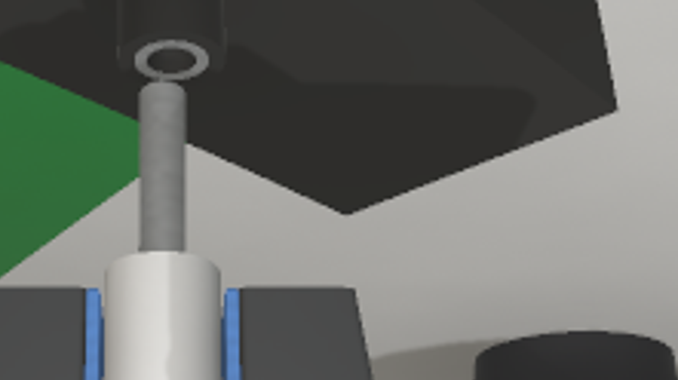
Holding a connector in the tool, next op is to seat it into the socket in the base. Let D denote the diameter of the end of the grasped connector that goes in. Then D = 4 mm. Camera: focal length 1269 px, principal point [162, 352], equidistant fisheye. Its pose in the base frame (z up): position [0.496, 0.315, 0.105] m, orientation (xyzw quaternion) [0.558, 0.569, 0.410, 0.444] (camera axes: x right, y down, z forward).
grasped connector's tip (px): [162, 87]
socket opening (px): [171, 60]
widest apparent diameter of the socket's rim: 50 px
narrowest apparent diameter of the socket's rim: 26 px
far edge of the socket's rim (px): [171, 73]
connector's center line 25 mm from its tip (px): [162, 353]
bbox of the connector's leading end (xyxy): [146, 79, 178, 95]
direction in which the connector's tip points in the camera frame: [0.00, -0.95, 0.31]
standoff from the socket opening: 2.0 mm
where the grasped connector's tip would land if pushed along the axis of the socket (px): [162, 68]
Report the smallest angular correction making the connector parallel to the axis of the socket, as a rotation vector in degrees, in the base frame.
[0, 0, 0]
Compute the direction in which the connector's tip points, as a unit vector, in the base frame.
[0.05, -0.05, -1.00]
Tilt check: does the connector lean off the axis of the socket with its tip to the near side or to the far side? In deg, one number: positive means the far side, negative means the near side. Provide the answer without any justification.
-1
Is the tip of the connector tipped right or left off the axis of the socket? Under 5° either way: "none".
none
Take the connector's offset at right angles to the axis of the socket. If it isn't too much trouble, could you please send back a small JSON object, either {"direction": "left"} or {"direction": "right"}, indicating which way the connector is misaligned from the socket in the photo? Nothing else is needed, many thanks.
{"direction": "left"}
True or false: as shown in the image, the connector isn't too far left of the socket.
False
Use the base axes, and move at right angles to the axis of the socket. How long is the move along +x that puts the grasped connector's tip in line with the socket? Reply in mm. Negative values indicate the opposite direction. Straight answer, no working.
-1.4
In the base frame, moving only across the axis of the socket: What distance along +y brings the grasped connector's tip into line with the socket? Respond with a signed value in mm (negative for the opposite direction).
0.8
